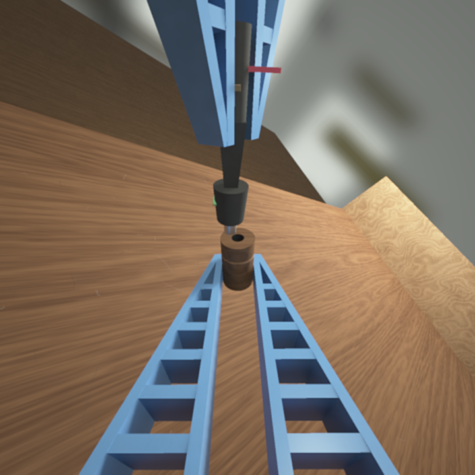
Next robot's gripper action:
Tilt the grasped fitting's tail end 2 degrees left and 3 degrees to the far side, pivoting on its tip. Move the grasped fitting 3.0 mm right and 0.8 mm to the far side. Then push it straight in.
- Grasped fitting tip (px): (230, 231)
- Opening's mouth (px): (237, 237)
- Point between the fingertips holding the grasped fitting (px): (229, 140)
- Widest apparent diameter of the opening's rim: 12 px
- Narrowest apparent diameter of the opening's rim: 8 px
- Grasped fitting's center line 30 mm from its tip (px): (231, 151)
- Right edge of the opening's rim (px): (244, 237)
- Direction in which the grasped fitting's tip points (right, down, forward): [-0.04, 0.76, 0.65]
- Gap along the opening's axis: 3.8 mm
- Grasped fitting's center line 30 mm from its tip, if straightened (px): (227, 149)
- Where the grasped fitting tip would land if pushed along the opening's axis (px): (230, 238)
